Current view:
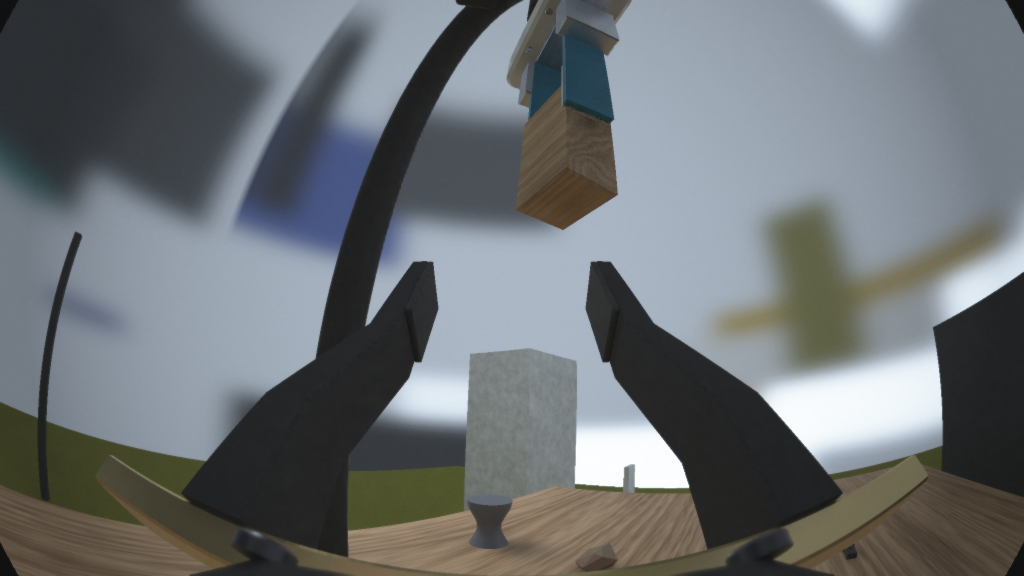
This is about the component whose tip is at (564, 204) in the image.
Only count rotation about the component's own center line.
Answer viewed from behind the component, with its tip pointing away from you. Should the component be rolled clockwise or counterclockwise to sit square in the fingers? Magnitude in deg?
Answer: Clockwise, 10.5°
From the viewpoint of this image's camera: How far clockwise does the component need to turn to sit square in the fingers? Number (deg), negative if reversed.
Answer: -10.5
